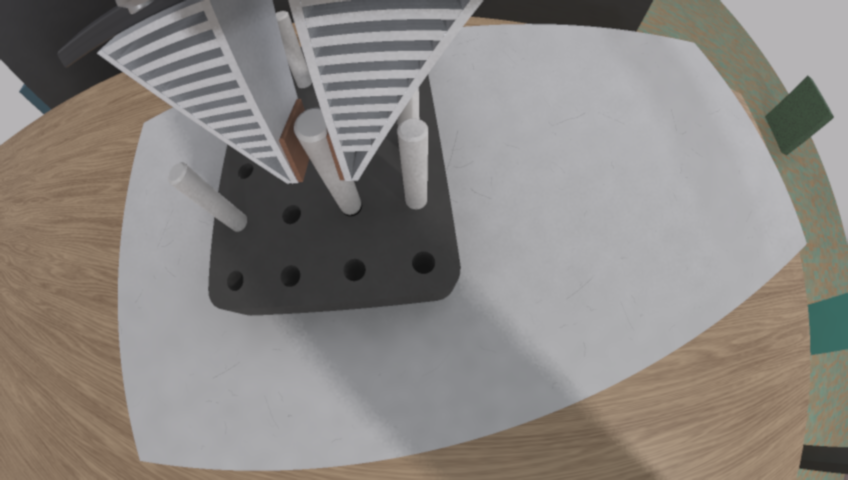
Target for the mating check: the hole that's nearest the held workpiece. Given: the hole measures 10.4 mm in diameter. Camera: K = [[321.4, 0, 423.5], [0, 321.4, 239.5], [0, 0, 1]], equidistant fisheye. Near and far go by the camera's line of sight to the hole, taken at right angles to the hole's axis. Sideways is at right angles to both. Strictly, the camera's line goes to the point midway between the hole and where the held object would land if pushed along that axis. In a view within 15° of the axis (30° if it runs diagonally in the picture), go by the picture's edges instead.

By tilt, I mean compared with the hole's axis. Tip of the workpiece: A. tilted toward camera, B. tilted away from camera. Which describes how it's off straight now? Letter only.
B
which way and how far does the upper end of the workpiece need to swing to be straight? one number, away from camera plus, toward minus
+11°
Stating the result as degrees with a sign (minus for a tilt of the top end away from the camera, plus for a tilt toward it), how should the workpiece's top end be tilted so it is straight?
-11°
